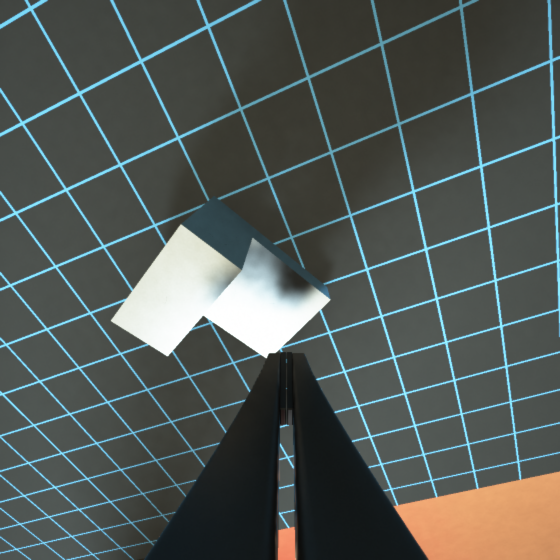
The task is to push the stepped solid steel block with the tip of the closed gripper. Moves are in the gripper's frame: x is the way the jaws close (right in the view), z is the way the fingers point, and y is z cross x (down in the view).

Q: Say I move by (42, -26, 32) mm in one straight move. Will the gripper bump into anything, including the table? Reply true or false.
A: false

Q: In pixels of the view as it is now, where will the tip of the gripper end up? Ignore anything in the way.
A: (371, 274)
